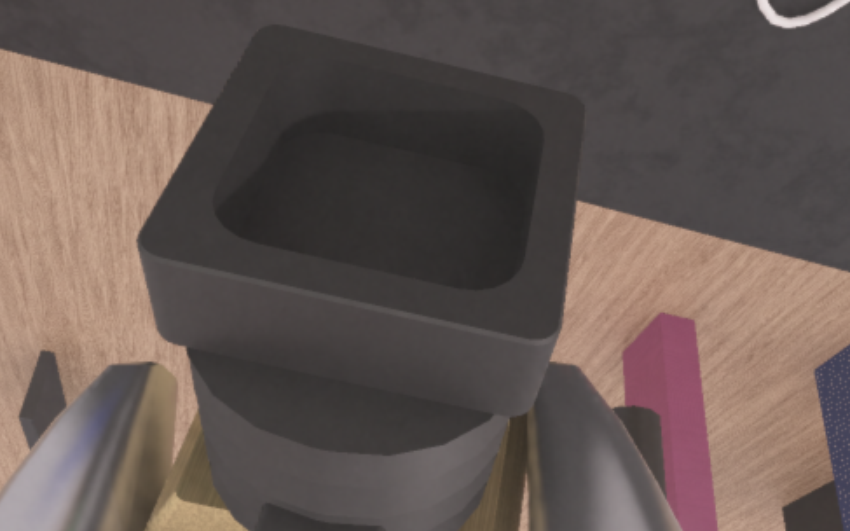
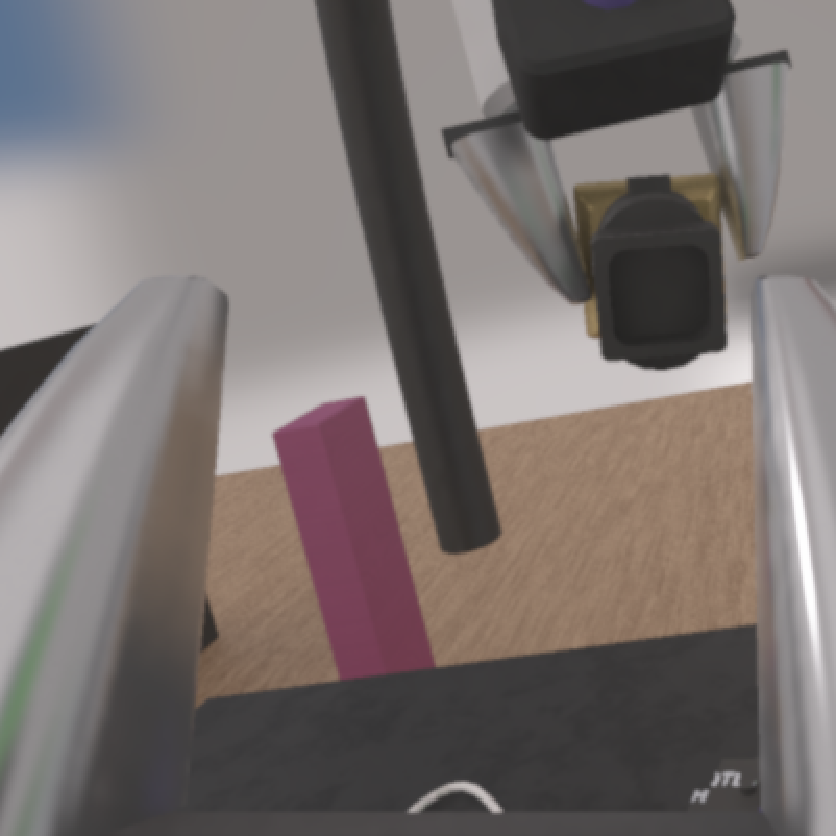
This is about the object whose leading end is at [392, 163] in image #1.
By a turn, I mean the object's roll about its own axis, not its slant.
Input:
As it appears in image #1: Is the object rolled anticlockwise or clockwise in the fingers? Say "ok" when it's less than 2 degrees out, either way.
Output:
clockwise

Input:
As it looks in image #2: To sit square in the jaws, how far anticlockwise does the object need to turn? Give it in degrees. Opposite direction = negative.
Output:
8
